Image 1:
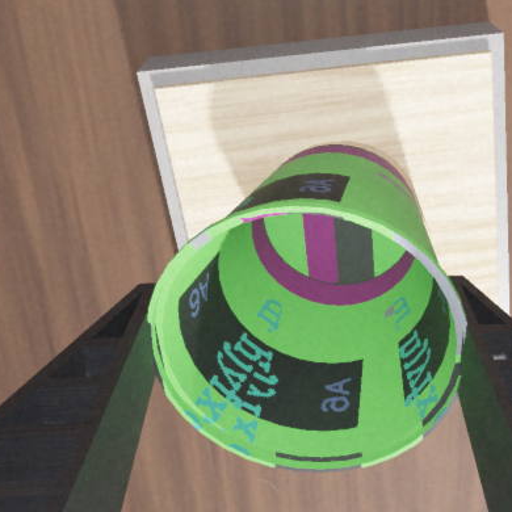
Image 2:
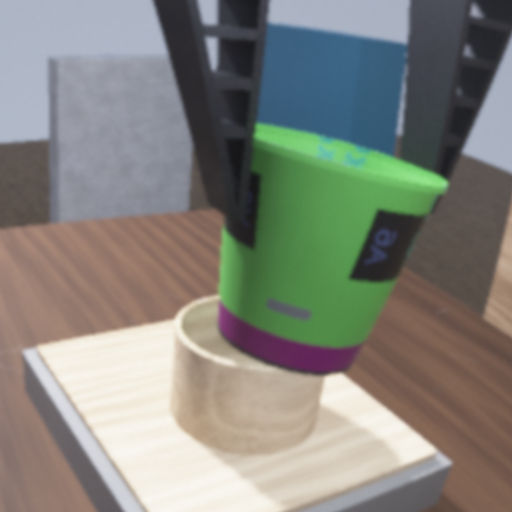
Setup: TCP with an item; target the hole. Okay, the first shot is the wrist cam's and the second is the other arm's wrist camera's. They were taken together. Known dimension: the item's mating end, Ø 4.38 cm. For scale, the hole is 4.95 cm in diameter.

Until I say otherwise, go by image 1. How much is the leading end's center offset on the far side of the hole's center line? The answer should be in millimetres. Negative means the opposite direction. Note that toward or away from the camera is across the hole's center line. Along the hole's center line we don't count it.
-16.6
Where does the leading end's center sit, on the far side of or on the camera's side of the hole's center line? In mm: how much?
Camera's side, 16.6 mm
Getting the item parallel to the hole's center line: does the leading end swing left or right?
Left
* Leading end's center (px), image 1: (339, 217)
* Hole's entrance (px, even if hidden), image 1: (345, 262)
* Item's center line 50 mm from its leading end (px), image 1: (315, 321)
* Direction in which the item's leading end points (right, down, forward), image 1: [0.02, -0.40, 0.91]
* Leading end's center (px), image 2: (286, 340)
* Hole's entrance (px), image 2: (254, 328)
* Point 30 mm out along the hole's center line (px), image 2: (265, 242)
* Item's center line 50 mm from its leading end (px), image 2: (328, 184)
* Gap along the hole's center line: 3.8 mm
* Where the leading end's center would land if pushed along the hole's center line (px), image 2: (284, 351)
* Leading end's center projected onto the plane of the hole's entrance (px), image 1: (338, 211)
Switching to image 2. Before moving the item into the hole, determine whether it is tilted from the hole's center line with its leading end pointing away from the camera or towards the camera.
Towards
